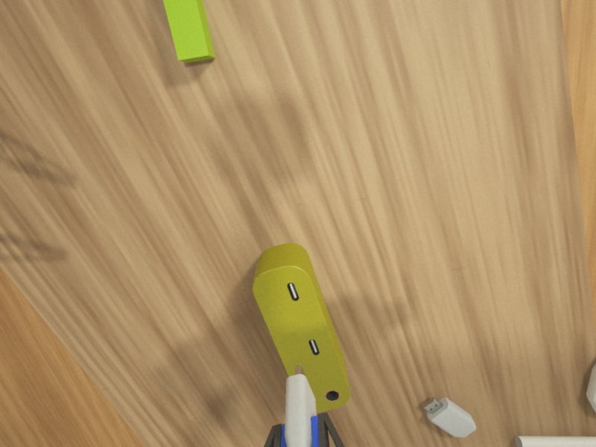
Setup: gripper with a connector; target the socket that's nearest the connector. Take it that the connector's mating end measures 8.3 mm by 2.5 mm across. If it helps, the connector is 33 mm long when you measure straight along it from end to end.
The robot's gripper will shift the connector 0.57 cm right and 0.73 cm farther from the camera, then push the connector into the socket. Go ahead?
Not yet. Tilt the connector's tail end 4° closer to the camera, pivoting on its tip. Then make that move, and slide it straight in.

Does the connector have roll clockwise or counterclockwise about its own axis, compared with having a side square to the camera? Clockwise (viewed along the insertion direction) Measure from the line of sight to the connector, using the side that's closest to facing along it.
Counterclockwise
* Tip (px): [300, 372]
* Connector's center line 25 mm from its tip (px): [301, 440]
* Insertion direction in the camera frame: [-0.01, -0.36, 0.93]
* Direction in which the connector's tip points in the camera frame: [-0.01, -0.43, 0.90]
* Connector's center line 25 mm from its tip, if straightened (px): [302, 436]
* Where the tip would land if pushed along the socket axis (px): [300, 334]
